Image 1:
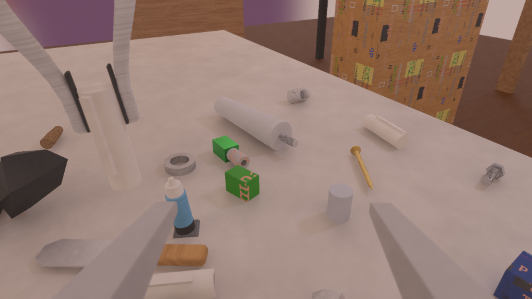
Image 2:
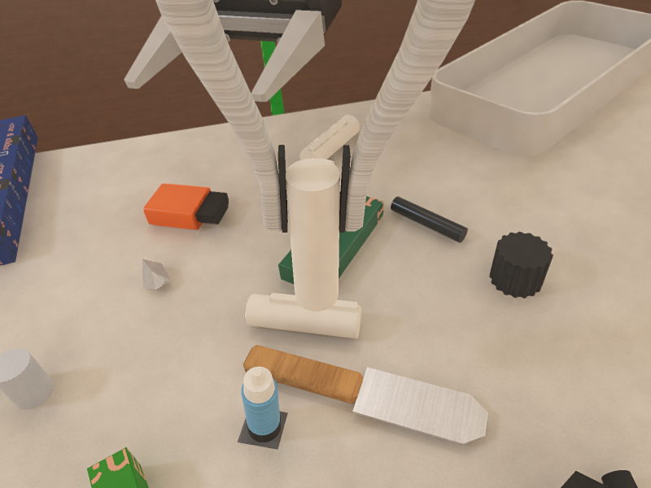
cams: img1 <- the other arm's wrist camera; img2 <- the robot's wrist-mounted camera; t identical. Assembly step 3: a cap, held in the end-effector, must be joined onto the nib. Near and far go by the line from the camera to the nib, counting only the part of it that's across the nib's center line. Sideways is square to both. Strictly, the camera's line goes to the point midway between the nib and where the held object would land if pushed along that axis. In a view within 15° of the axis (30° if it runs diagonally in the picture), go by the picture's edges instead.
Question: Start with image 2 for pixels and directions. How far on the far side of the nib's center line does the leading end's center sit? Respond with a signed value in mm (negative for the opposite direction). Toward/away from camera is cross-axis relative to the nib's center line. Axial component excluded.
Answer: 20.2
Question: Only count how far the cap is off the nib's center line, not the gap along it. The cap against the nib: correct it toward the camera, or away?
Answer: toward the camera
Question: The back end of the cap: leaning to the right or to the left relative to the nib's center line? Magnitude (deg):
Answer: left, 2°
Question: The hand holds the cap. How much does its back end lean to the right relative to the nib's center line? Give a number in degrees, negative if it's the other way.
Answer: -2
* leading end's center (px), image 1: [126, 182]
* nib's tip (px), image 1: [170, 178]
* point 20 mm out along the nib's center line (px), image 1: [163, 152]
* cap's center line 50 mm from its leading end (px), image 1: [99, 99]
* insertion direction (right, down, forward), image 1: [0.10, 0.86, 0.50]
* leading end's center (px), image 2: [316, 294]
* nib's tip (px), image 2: [256, 372]
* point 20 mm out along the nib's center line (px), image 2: [252, 341]
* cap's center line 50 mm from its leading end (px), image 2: [313, 190]
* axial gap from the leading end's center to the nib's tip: 18.1 mm
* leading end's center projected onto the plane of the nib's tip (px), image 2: [316, 323]
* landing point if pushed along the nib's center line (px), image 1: [136, 207]
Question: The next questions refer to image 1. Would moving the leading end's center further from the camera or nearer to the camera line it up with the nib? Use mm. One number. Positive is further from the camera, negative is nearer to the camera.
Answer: 18.9
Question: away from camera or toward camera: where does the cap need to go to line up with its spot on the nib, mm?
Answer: away from camera, 18.9 mm
